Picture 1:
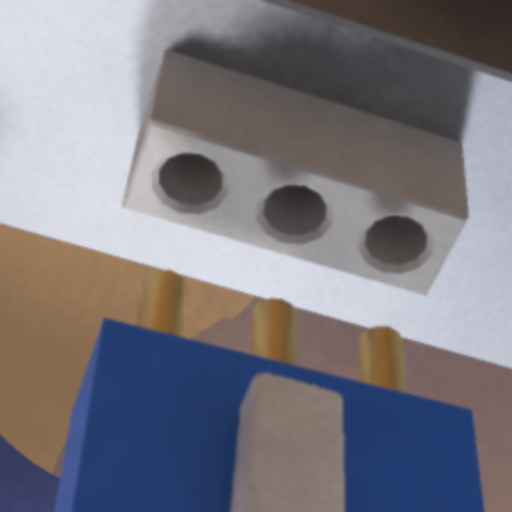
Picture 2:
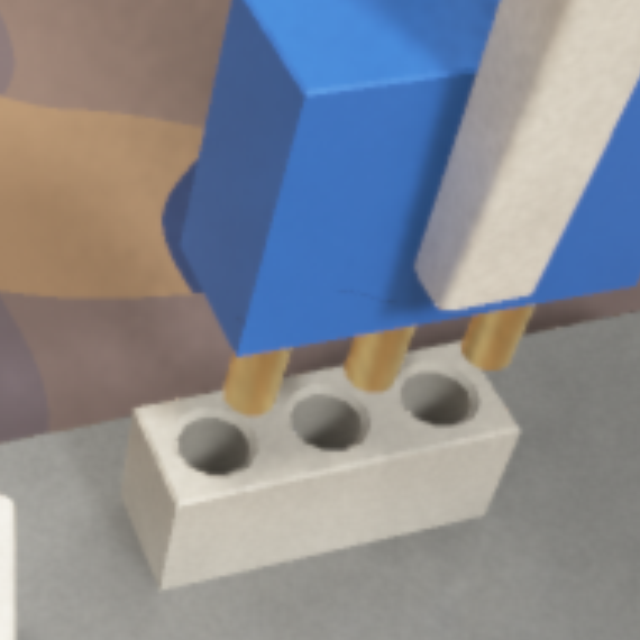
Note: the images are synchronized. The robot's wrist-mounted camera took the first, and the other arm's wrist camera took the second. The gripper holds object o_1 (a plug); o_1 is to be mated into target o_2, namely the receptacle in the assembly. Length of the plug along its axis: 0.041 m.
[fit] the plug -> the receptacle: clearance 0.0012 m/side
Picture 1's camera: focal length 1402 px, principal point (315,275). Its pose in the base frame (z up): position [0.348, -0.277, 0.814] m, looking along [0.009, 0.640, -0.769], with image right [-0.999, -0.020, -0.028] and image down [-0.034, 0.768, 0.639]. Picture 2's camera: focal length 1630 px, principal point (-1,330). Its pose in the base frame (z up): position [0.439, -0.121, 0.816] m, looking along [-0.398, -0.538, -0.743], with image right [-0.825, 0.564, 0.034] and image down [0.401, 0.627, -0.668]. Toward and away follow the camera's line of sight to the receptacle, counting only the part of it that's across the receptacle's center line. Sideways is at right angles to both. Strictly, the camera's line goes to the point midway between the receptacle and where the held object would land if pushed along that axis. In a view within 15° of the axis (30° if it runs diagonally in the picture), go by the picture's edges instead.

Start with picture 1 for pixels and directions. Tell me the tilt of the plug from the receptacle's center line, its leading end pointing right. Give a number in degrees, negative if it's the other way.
-2
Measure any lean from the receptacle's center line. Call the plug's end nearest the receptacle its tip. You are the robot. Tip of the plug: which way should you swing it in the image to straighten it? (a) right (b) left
a
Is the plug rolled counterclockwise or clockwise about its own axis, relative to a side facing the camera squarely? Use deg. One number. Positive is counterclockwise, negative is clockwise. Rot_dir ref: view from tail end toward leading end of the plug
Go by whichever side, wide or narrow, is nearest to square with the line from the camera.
-17
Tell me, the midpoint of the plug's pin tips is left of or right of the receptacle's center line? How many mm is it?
left, 1.4 mm
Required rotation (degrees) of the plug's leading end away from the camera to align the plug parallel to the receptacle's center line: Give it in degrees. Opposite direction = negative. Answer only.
+1
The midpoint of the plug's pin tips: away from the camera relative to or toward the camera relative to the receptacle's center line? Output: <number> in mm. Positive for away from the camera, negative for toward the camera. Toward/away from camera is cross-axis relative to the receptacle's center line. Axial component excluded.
+4.4
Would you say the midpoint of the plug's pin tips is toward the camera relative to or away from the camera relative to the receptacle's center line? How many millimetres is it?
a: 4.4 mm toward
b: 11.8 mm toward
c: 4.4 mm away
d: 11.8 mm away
c
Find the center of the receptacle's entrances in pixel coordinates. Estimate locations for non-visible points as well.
(294,214)
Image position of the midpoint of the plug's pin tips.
(274,314)
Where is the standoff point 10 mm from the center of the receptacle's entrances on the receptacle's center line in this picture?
(290,271)
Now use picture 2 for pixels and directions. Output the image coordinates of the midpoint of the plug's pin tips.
(369,373)
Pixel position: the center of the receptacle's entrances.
(327,417)
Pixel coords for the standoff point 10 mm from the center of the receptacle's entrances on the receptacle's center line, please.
(347,350)
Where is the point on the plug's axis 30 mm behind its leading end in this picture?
(460,122)
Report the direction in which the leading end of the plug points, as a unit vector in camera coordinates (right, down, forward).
[-0.07, 0.67, 0.74]
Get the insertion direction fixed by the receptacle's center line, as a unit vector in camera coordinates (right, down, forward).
[-0.03, 0.67, 0.74]
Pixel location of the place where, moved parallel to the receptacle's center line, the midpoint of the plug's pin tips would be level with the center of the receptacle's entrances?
(344,453)
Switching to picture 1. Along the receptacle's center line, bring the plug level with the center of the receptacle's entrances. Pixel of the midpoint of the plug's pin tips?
(280,244)
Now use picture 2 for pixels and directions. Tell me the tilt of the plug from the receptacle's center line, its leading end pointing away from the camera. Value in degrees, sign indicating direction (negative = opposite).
-1
